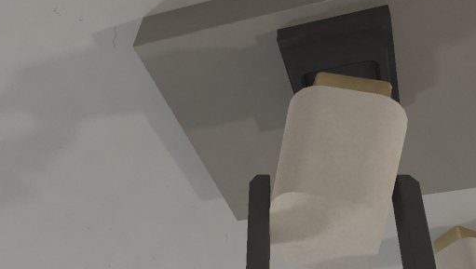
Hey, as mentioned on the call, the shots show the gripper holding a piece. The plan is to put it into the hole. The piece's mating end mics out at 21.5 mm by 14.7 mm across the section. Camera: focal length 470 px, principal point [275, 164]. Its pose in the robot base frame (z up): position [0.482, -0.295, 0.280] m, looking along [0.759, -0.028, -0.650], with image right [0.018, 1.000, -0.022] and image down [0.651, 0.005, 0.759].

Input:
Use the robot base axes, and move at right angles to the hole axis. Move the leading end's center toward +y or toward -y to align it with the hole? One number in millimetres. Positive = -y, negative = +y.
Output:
-1
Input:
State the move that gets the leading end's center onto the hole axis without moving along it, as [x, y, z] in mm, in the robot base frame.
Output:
[4.8, 0.9, 0.0]
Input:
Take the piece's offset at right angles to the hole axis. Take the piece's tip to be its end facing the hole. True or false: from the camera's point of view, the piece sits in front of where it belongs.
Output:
True
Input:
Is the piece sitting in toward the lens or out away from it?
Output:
in
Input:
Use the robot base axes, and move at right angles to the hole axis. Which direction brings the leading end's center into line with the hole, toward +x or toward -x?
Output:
+x
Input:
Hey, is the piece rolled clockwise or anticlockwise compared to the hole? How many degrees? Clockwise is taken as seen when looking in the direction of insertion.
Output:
16° clockwise
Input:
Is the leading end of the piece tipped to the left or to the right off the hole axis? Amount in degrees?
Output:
11° right
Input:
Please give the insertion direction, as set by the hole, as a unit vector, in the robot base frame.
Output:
[0.00, 0.00, -1.00]
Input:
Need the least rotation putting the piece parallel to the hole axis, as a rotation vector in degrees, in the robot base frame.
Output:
[-12, 6, 0]
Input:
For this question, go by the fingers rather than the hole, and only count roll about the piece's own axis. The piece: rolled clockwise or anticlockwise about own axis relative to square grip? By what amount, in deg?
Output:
1° clockwise
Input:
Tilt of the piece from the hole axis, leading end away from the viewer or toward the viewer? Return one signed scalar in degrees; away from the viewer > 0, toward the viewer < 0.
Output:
8
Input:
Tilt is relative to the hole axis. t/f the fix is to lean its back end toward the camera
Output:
false
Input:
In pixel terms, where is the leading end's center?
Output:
[347, 118]
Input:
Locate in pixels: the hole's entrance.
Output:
[346, 107]
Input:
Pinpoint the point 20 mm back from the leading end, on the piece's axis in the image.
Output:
[333, 185]
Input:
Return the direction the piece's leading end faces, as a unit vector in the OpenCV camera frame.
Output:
[0.23, -0.67, 0.71]
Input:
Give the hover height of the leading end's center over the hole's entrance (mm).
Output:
9
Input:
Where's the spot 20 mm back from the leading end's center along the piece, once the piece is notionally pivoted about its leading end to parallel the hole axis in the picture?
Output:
[355, 194]
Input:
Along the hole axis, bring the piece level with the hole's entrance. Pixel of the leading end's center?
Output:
[344, 91]
